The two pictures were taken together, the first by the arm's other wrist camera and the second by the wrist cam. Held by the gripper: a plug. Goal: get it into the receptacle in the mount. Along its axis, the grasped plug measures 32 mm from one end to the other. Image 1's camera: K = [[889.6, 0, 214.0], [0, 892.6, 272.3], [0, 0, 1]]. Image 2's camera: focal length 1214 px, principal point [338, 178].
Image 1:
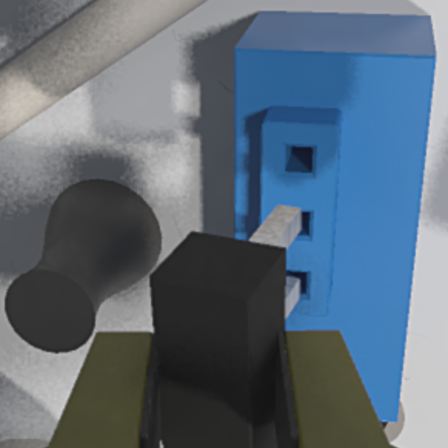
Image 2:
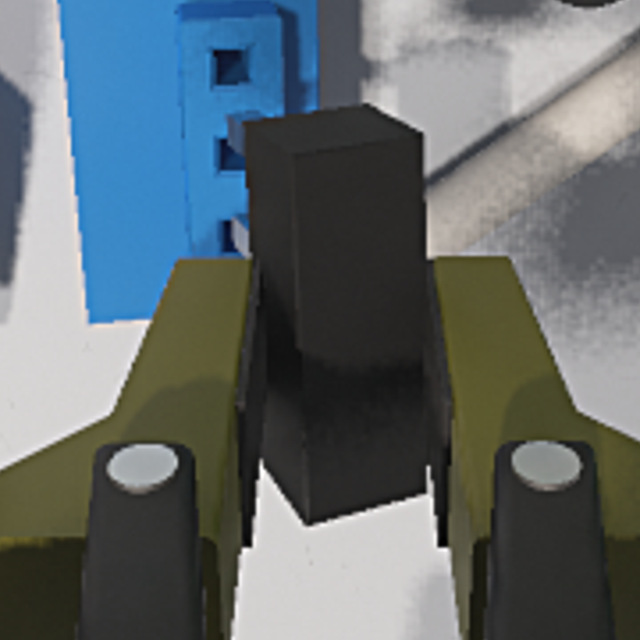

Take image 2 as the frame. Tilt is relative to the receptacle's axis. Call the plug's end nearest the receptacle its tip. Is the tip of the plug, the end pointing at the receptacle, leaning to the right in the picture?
No
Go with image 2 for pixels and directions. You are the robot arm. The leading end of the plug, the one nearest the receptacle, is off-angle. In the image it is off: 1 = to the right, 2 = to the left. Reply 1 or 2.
2
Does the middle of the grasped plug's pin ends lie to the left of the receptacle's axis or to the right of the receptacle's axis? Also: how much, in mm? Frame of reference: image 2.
1.2 mm left
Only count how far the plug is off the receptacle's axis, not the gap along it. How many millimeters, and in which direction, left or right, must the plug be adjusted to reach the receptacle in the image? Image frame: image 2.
1.2 mm, right
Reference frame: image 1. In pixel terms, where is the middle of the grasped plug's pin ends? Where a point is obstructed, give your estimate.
[288, 286]
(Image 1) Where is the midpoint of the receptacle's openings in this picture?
[296, 224]
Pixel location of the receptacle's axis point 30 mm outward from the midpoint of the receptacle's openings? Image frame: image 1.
[275, 306]
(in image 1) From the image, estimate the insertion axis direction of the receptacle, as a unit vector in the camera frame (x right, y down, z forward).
[0.18, -0.45, 0.87]
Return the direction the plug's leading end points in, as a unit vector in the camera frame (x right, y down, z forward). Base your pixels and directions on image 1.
[0.40, -0.48, 0.78]
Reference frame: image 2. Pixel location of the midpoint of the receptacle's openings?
[236, 155]
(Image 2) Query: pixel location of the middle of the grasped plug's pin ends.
[248, 227]
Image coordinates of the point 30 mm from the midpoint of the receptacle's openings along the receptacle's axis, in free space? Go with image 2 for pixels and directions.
[265, 248]
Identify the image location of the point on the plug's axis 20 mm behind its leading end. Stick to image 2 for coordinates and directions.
[313, 289]
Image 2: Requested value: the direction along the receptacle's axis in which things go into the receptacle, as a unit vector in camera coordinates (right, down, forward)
[-0.18, -0.36, 0.92]
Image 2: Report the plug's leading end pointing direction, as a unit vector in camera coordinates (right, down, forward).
[-0.40, -0.28, 0.88]
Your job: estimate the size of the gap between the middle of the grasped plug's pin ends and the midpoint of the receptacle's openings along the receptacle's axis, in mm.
23.7
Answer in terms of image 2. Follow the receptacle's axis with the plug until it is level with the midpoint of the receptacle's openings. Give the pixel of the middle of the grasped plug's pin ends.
[227, 157]
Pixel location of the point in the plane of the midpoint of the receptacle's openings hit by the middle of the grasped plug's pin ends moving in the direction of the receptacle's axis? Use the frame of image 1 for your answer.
[302, 224]
